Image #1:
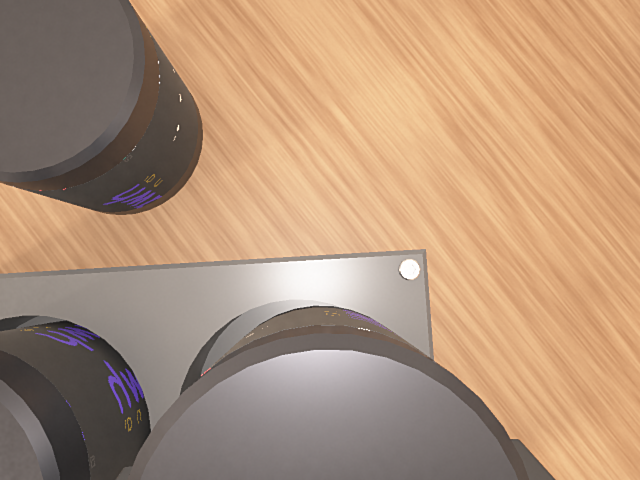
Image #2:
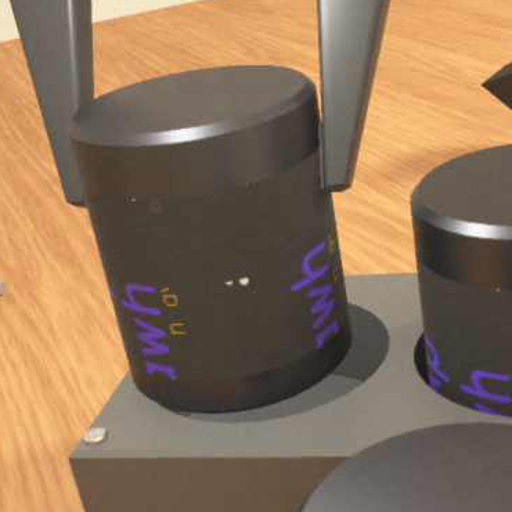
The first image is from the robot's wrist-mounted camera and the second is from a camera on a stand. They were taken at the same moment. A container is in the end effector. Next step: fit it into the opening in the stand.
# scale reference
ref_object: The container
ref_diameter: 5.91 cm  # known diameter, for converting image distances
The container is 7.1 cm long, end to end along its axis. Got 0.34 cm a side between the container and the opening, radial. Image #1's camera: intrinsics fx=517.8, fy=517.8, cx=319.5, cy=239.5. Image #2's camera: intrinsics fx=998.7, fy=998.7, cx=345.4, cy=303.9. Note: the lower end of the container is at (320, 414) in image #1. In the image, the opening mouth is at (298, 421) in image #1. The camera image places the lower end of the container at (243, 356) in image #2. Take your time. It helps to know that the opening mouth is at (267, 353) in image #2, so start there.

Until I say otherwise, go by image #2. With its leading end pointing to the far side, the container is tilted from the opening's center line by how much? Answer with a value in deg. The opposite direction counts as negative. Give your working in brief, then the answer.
If it were straight, the container would be seen about 62° from end-on
It's seen about 62° from end-on
Its back end leans 62 - 62 = 0°
So: 0
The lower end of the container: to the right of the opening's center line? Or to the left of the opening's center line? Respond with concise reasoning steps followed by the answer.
Leading end at (243, 356), opening at (267, 353)
Gap along the axis ≈ 0.2 mm
Pushed straight in, it lands at (243, 356)
Its miss has a component of 23.7 px left
Scale that way ≈ 3.76 px/mm
Offset = 23.7 / 3.76 = 6.3 mm
So: left
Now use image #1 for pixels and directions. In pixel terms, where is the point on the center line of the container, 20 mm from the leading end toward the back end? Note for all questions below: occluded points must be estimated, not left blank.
(322, 438)
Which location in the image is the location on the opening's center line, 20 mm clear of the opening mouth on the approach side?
(295, 446)
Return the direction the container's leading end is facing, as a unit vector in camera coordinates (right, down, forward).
[-0.02, 0.07, 1.00]
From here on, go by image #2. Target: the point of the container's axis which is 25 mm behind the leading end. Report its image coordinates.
(226, 271)
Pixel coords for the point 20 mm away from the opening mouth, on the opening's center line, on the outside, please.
(254, 286)
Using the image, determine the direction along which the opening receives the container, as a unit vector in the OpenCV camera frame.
[0.13, 0.89, 0.45]
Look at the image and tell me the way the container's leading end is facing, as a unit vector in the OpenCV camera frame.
[0.13, 0.89, 0.45]
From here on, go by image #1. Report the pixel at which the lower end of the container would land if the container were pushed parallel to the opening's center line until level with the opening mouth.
(320, 414)
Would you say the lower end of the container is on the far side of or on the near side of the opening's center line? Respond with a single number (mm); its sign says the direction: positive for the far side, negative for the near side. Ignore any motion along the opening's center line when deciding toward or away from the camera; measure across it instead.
-1.9
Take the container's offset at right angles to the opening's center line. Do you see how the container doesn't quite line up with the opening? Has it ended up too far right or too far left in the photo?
It's ended up too far right.
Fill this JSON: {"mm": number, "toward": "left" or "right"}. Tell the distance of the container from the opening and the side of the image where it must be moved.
{"mm": 6.1, "toward": "left"}
